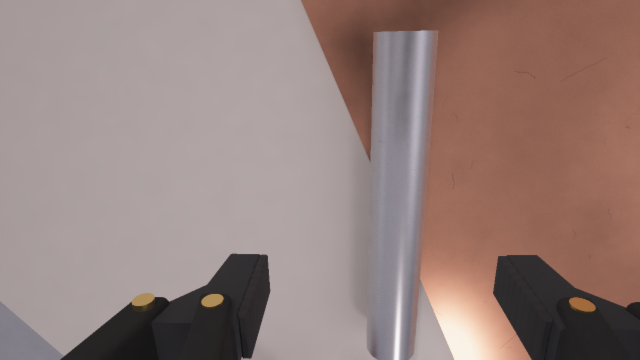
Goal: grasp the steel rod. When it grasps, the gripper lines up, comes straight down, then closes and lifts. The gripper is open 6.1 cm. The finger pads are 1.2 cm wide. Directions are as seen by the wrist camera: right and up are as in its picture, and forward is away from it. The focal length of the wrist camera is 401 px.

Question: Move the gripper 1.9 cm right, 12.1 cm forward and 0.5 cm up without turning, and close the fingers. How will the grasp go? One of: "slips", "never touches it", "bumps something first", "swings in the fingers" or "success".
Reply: success
